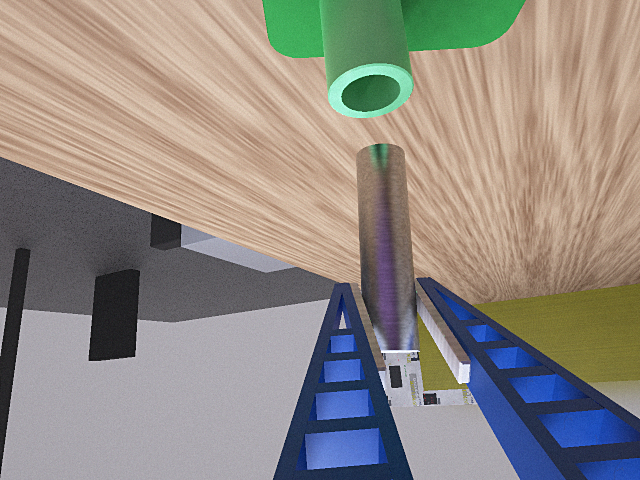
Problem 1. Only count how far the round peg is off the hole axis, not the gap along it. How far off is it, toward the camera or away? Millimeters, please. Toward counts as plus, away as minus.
-21.6 mm

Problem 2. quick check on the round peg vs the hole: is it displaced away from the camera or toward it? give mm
away from the camera, 21.6 mm

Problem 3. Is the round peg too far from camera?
Yes

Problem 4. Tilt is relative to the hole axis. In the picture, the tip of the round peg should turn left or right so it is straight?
left

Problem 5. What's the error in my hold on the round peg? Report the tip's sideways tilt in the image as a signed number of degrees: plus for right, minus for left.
3.5°

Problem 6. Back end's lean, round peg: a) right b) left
b
